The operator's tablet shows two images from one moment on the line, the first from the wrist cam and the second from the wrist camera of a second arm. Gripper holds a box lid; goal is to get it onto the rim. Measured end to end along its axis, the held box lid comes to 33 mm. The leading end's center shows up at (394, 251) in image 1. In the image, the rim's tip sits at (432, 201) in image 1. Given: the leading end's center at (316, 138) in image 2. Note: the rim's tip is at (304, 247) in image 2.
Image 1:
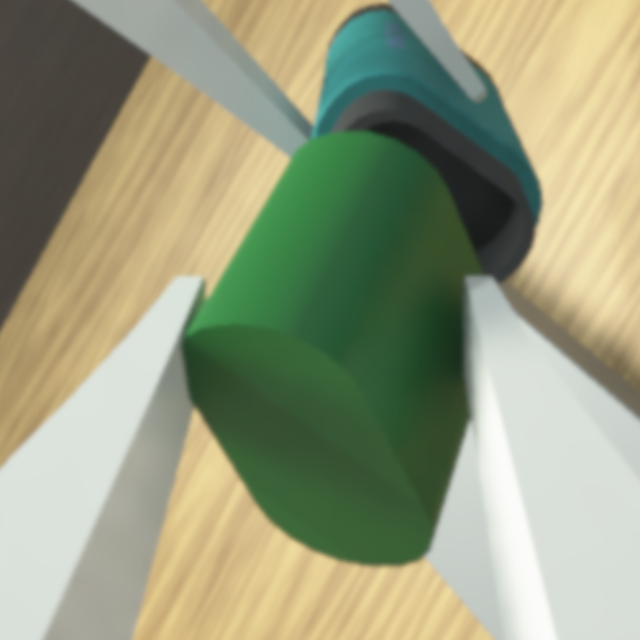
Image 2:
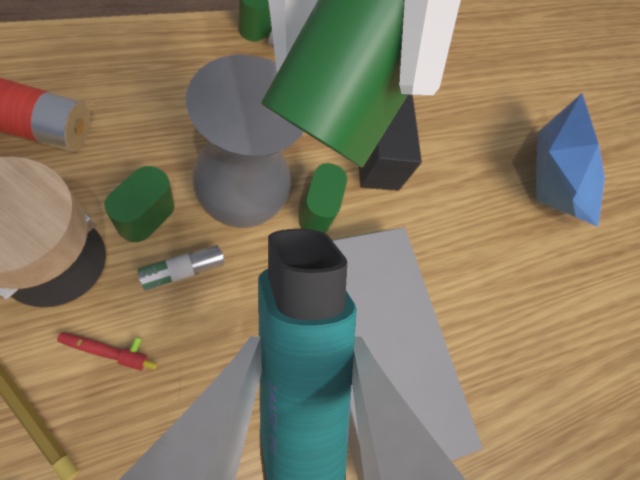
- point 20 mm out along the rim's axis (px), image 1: (439, 247)
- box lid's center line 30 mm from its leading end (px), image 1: (314, 435)
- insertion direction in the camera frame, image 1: [-0.01, -0.21, 0.98]
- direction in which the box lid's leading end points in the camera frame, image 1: [0.31, -0.56, 0.77]
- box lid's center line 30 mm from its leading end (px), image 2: (381, 29)
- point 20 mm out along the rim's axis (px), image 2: (306, 180)
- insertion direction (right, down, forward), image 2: [-0.03, 0.95, 0.32]
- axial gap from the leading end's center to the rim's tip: 32.1 mm
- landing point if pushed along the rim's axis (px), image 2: (312, 257)
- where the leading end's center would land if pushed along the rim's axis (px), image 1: (390, 175)
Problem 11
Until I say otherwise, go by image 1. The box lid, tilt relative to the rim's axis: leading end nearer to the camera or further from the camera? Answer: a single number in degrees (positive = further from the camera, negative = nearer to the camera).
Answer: -22.0
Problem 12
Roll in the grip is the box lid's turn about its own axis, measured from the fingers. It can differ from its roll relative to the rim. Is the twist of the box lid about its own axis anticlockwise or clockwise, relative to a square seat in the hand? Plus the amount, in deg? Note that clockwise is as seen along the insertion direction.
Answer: anticlockwise, 22.1°
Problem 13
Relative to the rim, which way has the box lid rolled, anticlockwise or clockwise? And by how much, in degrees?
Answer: clockwise, 34.8°
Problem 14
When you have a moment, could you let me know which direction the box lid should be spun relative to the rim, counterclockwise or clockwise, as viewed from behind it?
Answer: Counterclockwise
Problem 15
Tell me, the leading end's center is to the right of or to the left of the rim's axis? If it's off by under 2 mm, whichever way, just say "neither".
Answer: left
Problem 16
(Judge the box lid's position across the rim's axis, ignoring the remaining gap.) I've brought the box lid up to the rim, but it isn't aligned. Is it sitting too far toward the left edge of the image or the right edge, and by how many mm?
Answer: The left edge, 6.3 mm
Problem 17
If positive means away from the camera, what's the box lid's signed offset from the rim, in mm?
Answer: -5.1 mm
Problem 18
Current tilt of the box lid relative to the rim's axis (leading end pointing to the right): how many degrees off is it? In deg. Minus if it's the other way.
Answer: 21.1
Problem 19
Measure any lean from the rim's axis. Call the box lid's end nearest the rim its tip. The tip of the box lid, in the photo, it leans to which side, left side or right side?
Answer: right
